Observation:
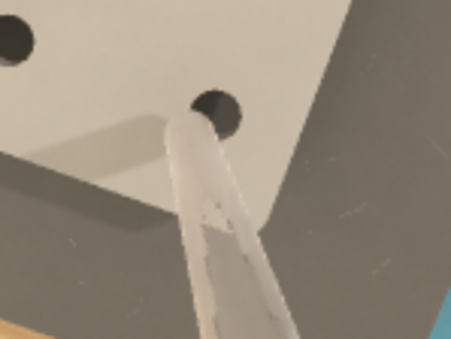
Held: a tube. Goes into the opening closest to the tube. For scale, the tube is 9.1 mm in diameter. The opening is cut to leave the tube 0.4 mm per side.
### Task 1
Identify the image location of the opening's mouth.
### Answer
[215, 115]

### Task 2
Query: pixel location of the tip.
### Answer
[189, 135]

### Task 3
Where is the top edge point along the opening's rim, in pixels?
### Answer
[215, 89]

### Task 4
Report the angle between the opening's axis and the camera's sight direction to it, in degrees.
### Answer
12

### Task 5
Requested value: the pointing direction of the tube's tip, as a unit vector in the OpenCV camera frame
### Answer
[-0.10, -0.16, 0.98]

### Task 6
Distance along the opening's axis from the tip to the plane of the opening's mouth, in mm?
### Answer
Unclear from nearly end-on: about 0 to 18 mm. A look from the side would settle it.

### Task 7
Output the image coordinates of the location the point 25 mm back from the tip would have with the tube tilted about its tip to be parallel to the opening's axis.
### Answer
[178, 169]

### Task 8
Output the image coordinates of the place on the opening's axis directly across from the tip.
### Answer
[212, 127]

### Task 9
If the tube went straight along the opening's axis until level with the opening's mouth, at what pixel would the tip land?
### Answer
[193, 123]

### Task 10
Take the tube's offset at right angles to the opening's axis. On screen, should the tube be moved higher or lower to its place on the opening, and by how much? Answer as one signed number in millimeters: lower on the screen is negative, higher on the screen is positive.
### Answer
+1.6 mm

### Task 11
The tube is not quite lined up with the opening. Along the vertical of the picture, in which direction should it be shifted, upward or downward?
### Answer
Upward

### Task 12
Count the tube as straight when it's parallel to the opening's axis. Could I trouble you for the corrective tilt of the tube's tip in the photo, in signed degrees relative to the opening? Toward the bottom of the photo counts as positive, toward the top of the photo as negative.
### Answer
-2°

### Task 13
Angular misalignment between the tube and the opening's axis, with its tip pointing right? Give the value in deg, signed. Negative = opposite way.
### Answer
-7

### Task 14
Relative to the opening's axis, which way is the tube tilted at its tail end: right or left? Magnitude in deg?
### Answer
7 deg right

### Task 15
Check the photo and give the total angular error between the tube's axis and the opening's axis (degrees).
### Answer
7
